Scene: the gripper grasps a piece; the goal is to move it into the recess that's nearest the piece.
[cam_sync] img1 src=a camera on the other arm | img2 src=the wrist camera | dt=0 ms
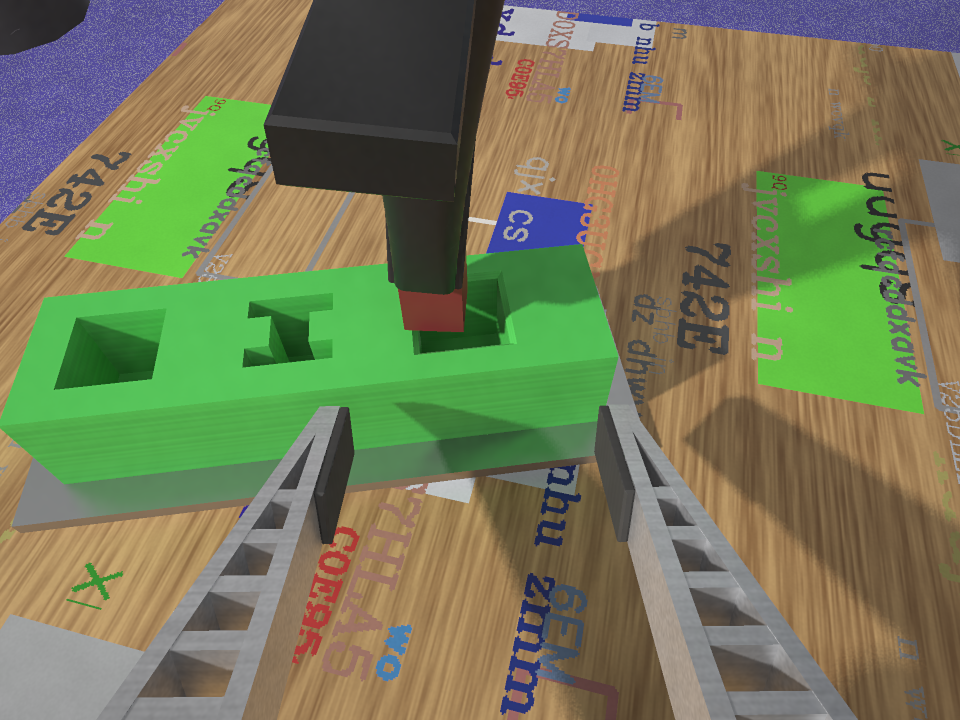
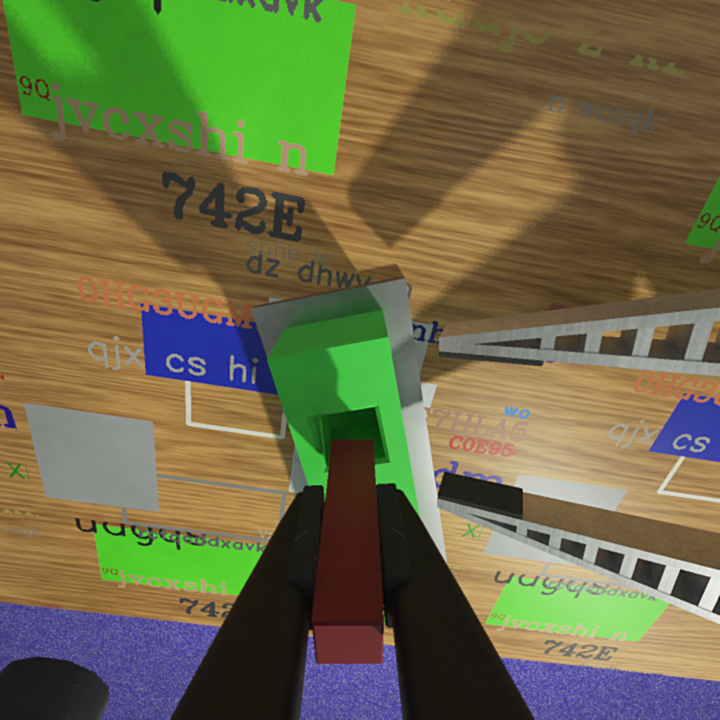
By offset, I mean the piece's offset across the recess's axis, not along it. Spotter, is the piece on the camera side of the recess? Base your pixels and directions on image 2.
No
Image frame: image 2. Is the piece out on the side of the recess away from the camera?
Yes
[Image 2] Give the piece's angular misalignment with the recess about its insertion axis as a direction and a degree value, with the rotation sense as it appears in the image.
clockwise 11 deg
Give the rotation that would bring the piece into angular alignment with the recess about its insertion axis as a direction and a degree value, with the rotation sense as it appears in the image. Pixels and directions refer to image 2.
anticlockwise 11 deg
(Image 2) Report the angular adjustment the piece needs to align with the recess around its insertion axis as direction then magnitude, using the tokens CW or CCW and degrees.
CCW 11
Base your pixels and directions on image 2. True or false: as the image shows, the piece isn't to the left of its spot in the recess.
True
